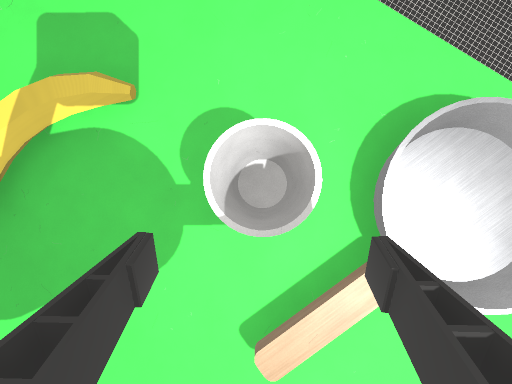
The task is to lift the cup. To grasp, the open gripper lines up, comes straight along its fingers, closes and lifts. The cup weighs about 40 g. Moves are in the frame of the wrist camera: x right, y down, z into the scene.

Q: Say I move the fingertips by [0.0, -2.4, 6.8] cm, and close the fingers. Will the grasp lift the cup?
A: Yes.

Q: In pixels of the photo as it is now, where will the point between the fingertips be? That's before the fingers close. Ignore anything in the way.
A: [259, 188]

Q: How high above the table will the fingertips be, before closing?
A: 5.2 cm

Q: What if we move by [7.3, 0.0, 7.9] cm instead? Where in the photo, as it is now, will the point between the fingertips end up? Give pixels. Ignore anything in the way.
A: [377, 228]

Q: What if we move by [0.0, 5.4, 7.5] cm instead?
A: [259, 317]
